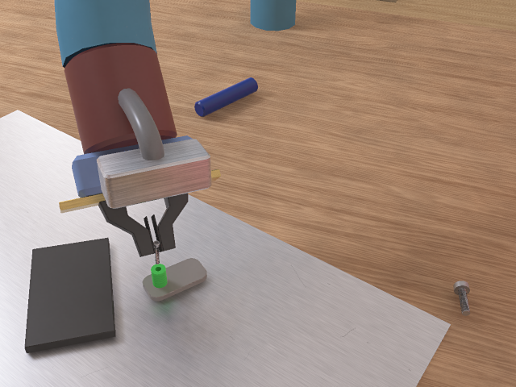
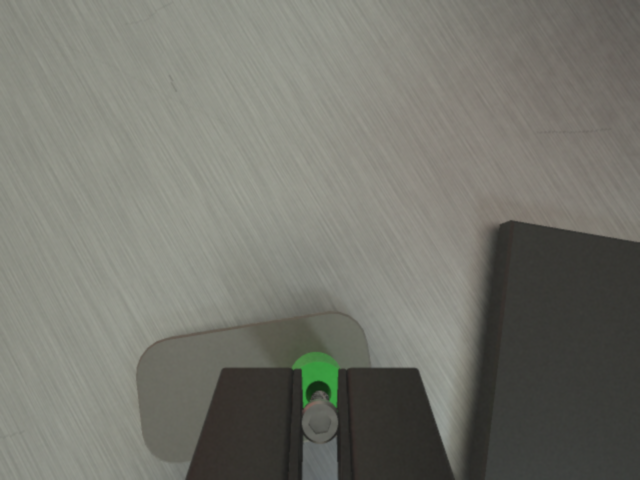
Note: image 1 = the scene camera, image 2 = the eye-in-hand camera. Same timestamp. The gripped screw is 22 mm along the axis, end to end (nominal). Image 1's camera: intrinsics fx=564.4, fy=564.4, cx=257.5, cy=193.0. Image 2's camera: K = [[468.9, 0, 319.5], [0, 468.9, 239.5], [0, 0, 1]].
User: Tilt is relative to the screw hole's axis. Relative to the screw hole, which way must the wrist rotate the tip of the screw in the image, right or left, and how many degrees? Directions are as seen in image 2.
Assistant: Left, 2 degrees

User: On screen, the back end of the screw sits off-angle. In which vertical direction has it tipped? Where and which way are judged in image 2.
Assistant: Up

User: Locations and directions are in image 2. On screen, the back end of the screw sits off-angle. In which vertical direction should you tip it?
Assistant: Down
